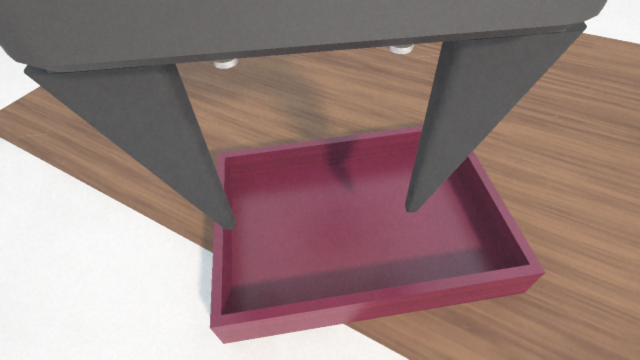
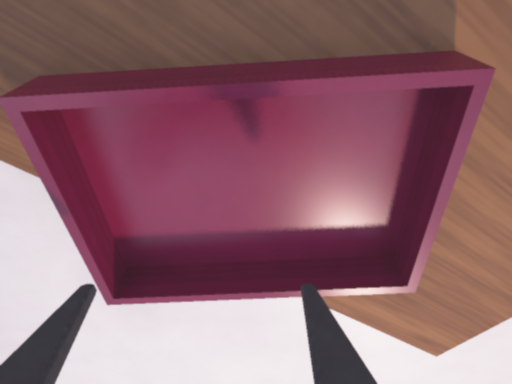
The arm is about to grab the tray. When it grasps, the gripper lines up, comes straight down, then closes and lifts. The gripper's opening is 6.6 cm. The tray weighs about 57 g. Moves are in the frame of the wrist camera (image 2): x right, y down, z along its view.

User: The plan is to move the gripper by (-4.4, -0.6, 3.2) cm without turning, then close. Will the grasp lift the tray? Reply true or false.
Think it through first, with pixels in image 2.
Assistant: Open fingertips: (29, 250) and (187, 250)
Their height above the table: 0.7 cm
Way in: clear.
The fingers overlap it by 1.3 cm from their tips.
Width at the pads: 0.3 cm
Once gripped, the pads press on it head-on.
Weight: about 57 g
Center of mass: (252, 192), 6.8 cm horizontally from the middle of where it's gripped
The pads can hold that.
Answer: true
